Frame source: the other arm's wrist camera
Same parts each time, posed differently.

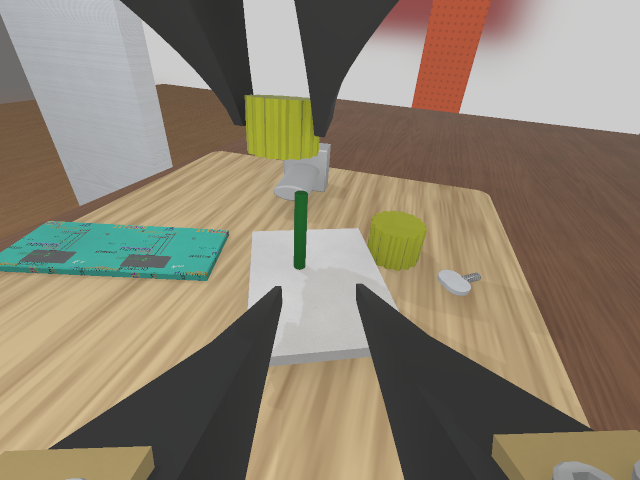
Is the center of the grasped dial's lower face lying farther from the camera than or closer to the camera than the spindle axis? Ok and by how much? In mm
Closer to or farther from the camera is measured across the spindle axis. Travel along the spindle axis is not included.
Farther, 9 mm

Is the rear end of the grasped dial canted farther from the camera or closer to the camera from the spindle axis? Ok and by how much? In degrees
Farther, 6°

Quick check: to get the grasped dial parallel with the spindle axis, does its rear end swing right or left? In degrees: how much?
Left, 1°

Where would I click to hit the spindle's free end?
[301, 192]

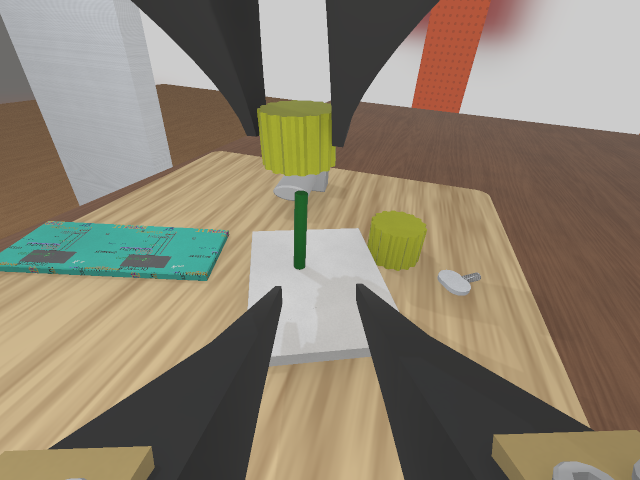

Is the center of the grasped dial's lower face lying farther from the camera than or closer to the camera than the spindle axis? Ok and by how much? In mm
Farther, 1 mm

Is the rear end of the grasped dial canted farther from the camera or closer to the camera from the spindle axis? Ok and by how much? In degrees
Closer, 1°

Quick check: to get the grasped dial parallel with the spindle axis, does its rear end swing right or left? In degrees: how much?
Right, 3°

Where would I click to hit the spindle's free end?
[301, 192]
